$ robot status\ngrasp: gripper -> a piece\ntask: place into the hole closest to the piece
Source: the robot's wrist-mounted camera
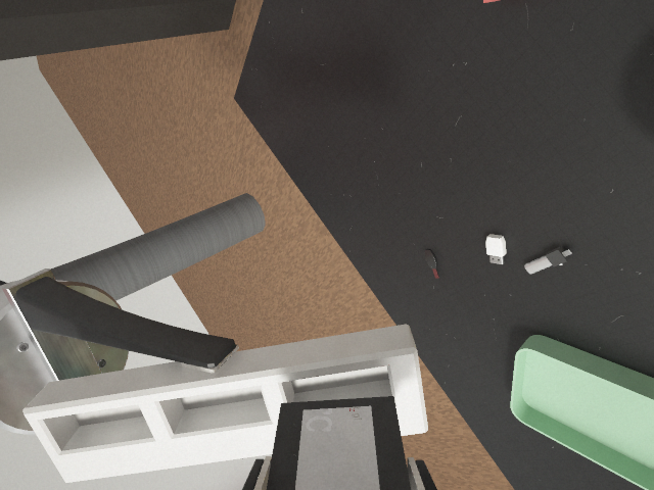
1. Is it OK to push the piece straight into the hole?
No. Roll the piece 6° counterclockwise, as seen from its rear end. Then slide it straight in.
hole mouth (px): (338, 394)
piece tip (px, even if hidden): (339, 414)
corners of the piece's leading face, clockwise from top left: (285, 403), (389, 396), (391, 426), (290, 432)
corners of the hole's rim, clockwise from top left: (280, 384), (387, 367), (394, 404), (291, 419)
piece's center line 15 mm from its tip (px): (339, 452)
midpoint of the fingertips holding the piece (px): (339, 483)
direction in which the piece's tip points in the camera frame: [0.02, -0.37, 0.93]
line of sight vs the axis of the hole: 42°
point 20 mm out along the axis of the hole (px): (338, 439)
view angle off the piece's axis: 45°
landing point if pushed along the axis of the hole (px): (338, 394)
